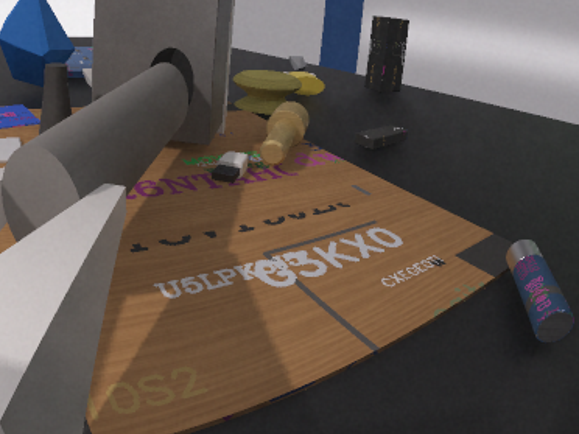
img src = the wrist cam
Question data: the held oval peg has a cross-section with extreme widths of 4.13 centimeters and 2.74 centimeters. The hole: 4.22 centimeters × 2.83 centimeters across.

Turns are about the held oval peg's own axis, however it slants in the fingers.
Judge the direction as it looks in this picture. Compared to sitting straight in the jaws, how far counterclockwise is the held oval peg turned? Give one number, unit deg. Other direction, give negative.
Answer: 2

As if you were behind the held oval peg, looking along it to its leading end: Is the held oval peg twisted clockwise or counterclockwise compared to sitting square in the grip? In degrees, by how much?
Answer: Counterclockwise, 2°
